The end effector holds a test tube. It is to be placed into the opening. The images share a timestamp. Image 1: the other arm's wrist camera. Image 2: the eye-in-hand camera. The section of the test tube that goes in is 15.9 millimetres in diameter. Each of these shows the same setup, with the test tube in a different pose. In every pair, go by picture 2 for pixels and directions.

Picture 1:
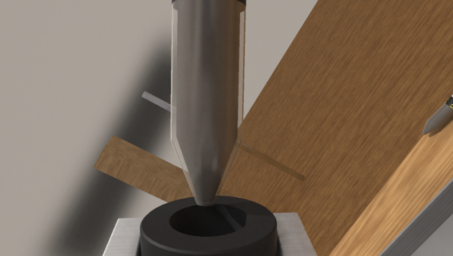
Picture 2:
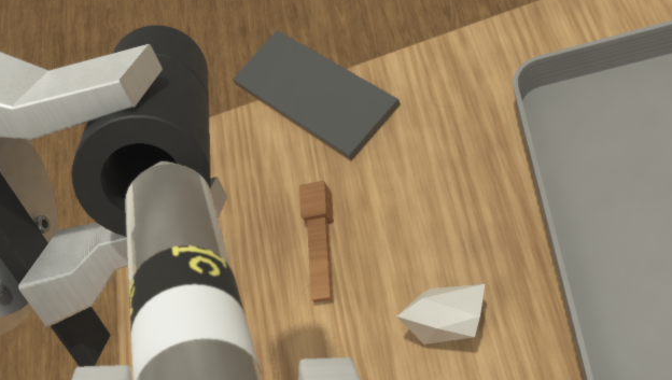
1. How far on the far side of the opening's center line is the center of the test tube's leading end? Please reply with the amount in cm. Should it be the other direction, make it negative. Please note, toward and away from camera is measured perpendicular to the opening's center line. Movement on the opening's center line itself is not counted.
-0.35
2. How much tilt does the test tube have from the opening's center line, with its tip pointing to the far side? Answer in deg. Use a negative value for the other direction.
+2
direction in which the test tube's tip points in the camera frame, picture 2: [-0.17, -0.48, 0.86]
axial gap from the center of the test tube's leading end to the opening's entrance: 0.11 cm

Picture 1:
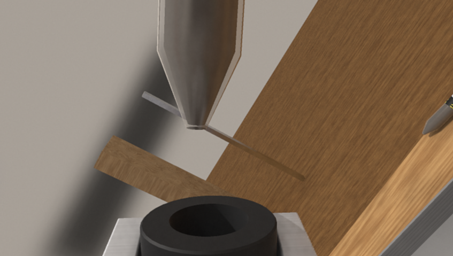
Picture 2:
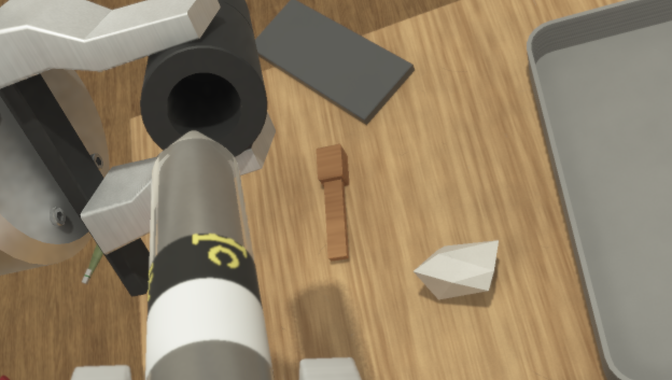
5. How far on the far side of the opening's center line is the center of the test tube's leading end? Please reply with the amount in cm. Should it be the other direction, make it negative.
-0.13
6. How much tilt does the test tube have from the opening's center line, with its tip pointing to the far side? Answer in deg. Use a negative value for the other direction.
-3
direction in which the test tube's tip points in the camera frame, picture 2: [-0.09, -0.56, 0.82]
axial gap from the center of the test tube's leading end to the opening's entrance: 1.94 cm

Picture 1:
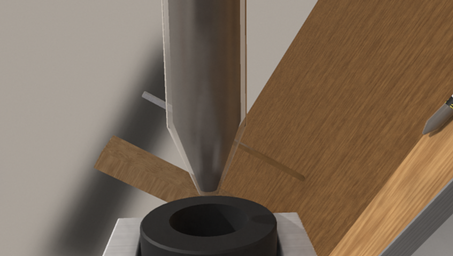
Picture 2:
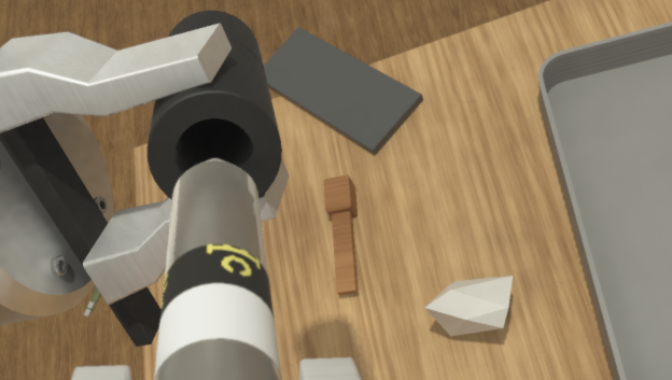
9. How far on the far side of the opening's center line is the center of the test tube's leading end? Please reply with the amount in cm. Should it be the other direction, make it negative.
+0.01
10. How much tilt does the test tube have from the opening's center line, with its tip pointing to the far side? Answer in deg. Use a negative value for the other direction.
0
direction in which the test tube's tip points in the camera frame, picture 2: [-0.04, -0.49, 0.87]
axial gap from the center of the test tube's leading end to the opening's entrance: 0.55 cm
